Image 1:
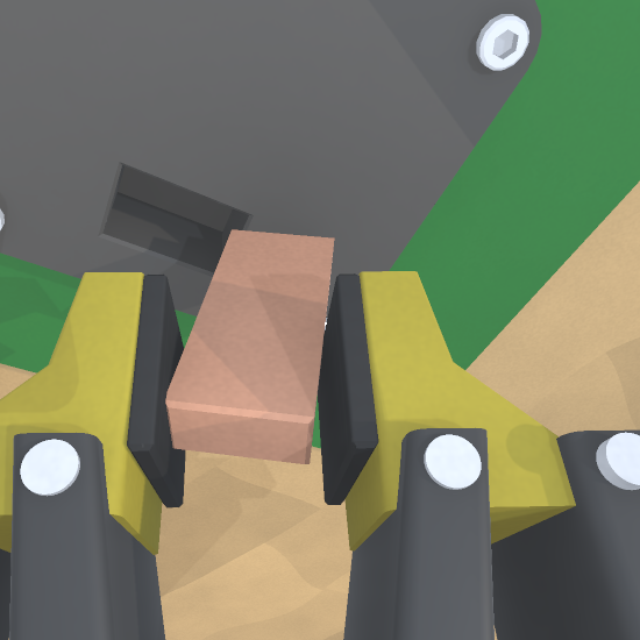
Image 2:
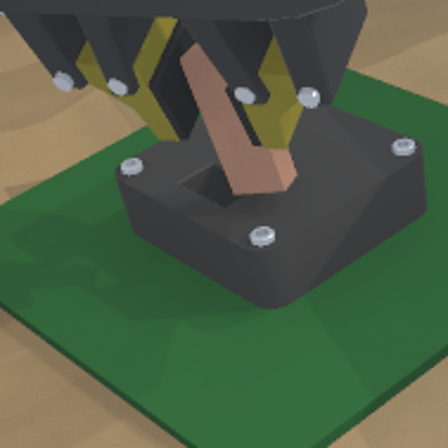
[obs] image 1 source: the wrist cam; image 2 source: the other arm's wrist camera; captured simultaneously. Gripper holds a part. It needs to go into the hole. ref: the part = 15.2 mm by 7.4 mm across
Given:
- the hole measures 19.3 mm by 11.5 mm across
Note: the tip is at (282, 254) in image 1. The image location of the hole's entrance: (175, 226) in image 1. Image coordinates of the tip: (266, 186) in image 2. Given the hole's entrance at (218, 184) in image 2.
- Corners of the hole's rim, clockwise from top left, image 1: (121, 166), (249, 217), (221, 277), (102, 235)
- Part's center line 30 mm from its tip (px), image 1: (248, 392)
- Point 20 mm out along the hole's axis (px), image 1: (162, 304)
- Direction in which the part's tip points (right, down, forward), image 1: [0.14, -0.66, 0.74]
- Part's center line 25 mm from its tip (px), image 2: (230, 93)
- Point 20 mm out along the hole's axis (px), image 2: (202, 113)
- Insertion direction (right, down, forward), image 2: [0.13, 0.67, 0.73]
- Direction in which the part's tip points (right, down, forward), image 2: [0.30, 0.70, 0.65]
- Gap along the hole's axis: 3.2 mm
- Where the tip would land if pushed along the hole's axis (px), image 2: (268, 197)
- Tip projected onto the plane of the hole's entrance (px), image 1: (281, 243)
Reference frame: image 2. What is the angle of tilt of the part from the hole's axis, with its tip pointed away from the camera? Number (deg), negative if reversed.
-6
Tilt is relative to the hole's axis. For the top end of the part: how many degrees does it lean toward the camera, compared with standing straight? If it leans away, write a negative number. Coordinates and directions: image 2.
-6°
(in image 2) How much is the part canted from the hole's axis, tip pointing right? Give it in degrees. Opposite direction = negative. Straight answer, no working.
9
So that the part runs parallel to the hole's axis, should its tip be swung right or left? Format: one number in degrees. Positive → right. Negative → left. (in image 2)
-9
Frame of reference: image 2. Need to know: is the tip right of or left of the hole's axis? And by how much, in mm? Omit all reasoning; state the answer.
Right, 11.8 mm
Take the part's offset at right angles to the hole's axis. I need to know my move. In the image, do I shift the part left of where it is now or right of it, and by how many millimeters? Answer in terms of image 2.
Left of it, 11.8 mm
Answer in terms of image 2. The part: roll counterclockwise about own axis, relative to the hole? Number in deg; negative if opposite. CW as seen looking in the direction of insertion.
24
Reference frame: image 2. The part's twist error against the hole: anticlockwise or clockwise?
The twist error is anticlockwise.
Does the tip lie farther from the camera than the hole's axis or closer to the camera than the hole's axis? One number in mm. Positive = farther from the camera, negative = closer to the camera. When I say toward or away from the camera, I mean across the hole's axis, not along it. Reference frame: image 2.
-11.3
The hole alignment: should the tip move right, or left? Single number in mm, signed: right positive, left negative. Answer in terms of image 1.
-16.1
